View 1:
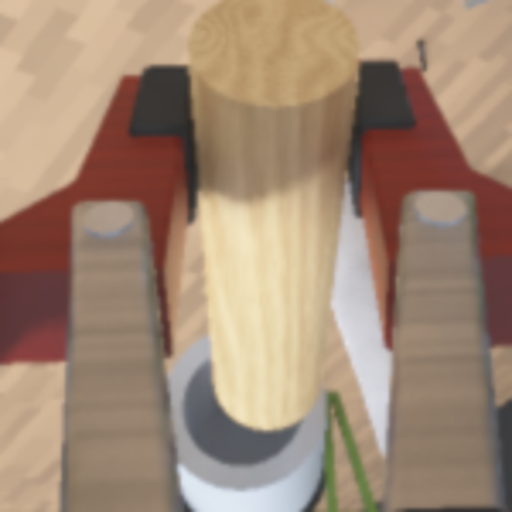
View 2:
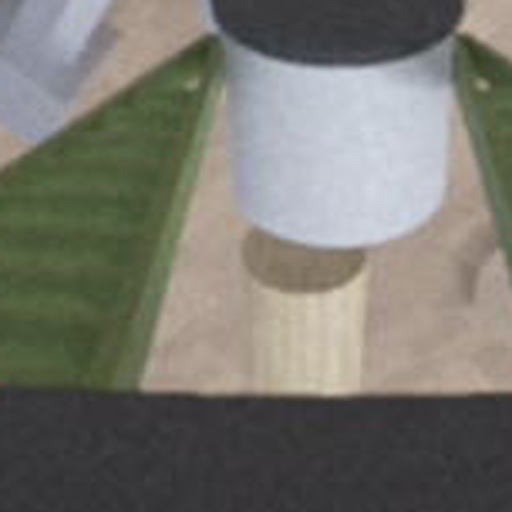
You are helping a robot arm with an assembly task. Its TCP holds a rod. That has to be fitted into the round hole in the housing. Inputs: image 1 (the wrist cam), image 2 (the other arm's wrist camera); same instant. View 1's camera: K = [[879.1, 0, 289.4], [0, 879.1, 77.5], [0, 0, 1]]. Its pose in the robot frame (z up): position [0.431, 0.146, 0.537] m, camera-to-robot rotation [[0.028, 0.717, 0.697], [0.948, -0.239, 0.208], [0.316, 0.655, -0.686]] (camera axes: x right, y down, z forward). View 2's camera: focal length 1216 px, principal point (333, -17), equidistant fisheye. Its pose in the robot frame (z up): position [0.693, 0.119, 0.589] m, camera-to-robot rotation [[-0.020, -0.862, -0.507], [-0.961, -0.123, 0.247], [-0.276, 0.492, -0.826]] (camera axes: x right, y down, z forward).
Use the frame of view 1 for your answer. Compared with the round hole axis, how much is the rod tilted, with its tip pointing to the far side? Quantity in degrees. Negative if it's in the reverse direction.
-3
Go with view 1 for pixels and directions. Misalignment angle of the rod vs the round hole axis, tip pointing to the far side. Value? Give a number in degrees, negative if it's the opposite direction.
-3
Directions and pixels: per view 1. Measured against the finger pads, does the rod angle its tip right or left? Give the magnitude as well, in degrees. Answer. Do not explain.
2 degrees left
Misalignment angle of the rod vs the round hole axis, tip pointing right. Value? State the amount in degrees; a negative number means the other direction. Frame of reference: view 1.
-2
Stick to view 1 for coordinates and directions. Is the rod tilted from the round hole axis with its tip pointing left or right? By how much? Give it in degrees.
2 degrees left
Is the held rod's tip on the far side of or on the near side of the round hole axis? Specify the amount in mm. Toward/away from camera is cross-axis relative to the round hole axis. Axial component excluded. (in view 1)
0.7 mm to the near side
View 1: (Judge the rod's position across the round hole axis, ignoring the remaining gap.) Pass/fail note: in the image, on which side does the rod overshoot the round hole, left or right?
Right
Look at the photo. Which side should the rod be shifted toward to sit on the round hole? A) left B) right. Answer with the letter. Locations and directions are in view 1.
A
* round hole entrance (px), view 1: (243, 403)
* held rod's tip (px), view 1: (268, 375)
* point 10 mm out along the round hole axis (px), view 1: (241, 380)
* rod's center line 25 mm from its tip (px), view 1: (269, 298)
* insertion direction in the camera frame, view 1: [0.00, 0.66, 0.75]
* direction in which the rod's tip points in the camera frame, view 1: [-0.03, 0.70, 0.71]
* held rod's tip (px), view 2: (304, 251)
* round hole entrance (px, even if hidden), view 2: (337, 179)
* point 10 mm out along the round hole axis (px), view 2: (337, 235)
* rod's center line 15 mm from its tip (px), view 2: (302, 323)
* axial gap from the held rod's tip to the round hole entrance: 12.7 mm
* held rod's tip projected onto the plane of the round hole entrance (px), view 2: (303, 181)
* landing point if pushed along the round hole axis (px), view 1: (269, 404)
